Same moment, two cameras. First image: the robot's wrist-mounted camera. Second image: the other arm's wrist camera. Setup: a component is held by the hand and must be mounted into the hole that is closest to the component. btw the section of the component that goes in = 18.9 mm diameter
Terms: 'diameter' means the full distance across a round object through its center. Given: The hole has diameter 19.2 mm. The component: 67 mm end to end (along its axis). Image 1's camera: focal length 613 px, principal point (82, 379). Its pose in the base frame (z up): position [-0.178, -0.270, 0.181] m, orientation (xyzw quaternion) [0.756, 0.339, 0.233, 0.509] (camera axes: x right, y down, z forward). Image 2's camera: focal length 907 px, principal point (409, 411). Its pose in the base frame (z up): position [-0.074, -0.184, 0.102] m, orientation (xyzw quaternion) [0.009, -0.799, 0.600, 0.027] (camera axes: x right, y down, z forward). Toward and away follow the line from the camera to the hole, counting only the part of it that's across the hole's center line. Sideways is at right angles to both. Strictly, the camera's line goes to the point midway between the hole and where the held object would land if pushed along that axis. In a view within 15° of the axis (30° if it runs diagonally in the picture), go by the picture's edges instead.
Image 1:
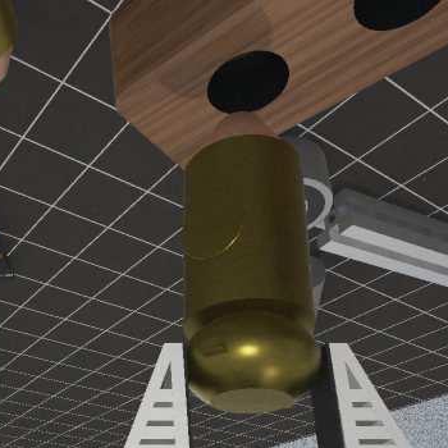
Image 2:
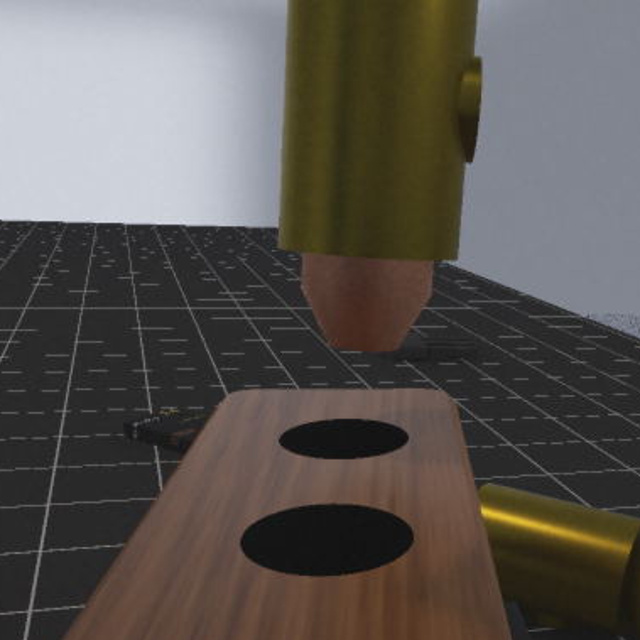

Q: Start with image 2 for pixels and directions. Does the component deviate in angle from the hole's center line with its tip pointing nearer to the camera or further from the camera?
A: Nearer
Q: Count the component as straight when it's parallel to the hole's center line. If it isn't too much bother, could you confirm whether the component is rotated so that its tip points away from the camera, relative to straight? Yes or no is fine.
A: No
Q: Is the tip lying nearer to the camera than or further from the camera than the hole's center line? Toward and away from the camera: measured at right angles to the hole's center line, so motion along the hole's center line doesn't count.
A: Further
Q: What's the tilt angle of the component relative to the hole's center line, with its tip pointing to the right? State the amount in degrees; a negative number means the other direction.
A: -4
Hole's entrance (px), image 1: (247, 84)
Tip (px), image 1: (239, 128)
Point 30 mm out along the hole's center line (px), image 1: (266, 188)
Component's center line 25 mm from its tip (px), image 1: (243, 219)
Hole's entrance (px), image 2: (344, 437)
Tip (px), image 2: (363, 346)
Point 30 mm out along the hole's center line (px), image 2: (339, 232)
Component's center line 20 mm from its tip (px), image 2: (371, 206)
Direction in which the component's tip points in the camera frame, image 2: [-0.07, 0.97, 0.21]
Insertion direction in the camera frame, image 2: [0.00, 0.96, 0.29]
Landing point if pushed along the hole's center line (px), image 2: (364, 432)
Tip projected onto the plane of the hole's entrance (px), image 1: (231, 83)
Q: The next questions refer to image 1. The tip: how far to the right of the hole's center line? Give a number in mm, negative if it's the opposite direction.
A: -4
